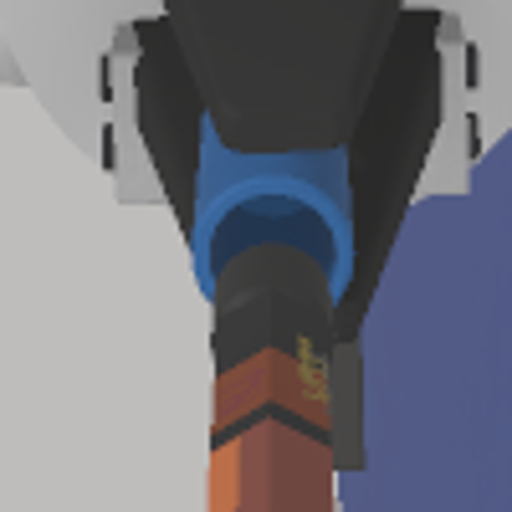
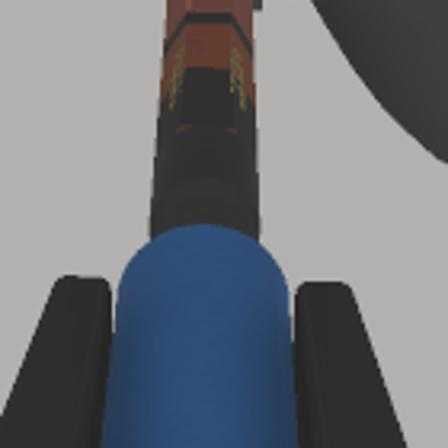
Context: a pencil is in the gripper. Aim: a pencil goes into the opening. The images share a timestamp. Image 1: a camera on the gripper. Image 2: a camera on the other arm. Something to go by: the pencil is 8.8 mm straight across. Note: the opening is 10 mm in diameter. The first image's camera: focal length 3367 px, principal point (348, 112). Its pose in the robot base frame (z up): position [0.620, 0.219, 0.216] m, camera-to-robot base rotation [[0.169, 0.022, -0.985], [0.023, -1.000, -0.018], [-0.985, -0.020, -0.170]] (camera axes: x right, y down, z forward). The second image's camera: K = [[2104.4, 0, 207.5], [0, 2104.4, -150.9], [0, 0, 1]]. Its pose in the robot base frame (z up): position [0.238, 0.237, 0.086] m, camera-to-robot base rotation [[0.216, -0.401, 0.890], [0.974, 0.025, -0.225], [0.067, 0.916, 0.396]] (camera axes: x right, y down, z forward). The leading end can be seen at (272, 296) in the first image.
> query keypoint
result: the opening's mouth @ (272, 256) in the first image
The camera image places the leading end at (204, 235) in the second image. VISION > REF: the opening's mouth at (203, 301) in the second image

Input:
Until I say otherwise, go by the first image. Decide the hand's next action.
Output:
It's lined up and straight, so push it straight in.
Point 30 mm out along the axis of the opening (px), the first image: (272, 376)
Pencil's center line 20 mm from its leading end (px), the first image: (272, 380)
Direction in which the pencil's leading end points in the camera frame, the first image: [-0.02, -0.23, 0.97]
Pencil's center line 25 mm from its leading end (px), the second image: (207, 112)
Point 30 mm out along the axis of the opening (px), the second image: (206, 138)
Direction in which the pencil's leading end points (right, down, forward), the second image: [-0.01, 0.26, -0.96]
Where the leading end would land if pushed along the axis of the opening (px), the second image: (203, 301)
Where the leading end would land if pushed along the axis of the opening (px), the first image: (272, 256)
